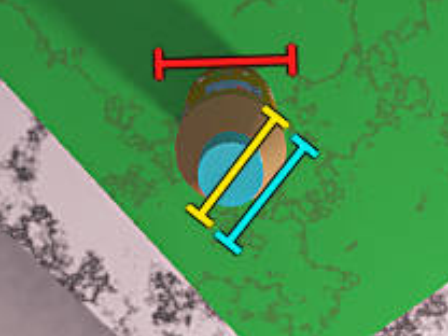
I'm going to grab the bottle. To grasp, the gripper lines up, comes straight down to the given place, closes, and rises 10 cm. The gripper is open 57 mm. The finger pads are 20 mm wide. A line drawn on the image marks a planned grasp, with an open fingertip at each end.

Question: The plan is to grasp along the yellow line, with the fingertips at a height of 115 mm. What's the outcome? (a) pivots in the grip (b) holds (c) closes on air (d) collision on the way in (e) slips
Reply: b
